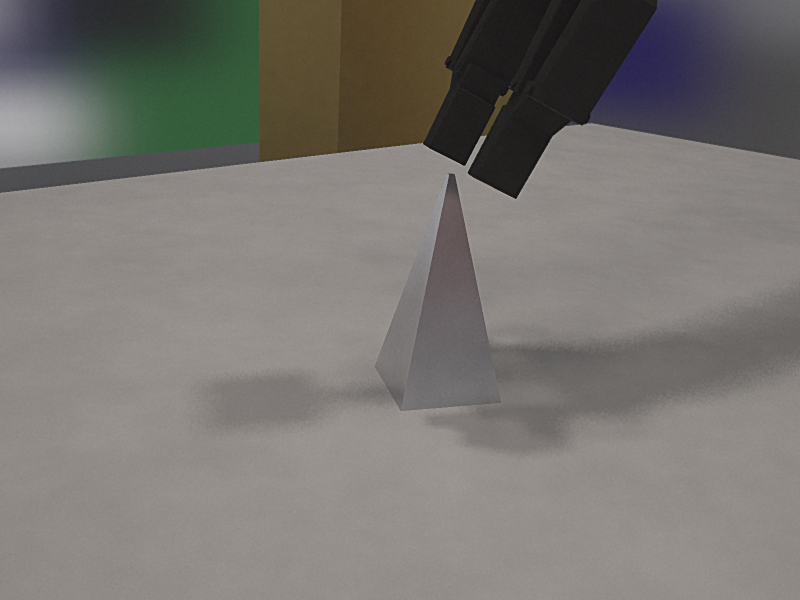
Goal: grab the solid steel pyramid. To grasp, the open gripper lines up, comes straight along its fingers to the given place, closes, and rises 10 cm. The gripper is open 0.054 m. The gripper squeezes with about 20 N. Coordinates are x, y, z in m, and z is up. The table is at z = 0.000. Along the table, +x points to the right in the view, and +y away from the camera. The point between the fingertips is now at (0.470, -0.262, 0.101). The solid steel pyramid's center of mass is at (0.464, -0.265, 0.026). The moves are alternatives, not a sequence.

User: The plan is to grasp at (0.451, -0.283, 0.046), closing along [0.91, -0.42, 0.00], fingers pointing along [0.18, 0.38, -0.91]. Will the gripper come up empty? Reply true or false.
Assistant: true

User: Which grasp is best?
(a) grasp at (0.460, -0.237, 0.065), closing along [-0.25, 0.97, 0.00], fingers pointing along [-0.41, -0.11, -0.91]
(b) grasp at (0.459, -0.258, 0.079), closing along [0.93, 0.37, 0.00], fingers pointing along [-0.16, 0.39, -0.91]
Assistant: (b)

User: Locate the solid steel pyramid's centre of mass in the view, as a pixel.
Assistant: (439, 331)

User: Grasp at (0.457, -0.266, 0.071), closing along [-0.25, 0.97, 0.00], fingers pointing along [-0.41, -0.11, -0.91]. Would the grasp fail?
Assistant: No
